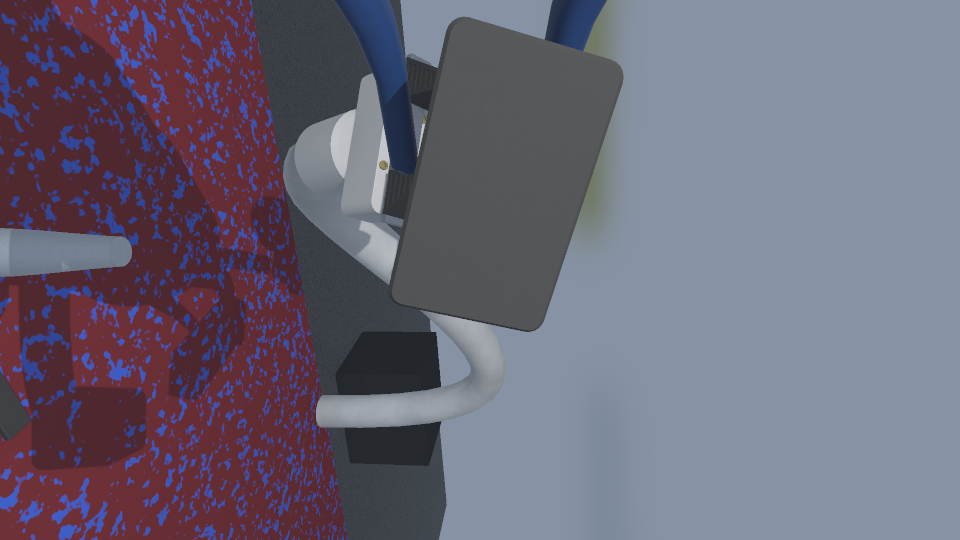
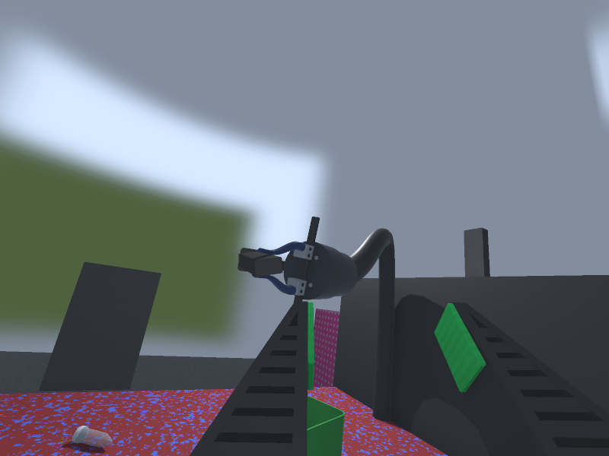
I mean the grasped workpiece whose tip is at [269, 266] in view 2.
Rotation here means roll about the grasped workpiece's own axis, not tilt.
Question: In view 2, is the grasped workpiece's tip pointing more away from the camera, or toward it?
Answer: toward
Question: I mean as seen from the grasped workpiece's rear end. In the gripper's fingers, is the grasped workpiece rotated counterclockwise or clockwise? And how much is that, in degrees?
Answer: 18° clockwise
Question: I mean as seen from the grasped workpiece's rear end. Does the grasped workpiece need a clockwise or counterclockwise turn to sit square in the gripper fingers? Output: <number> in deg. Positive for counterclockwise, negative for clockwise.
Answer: 18
